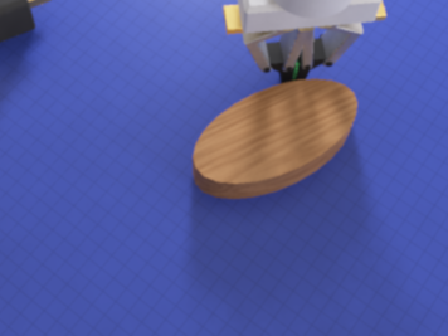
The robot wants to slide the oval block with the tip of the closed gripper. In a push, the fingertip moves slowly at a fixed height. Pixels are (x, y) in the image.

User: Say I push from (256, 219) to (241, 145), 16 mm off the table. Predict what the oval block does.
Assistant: It slides, and turns clockwise by about 25° (seen from above).
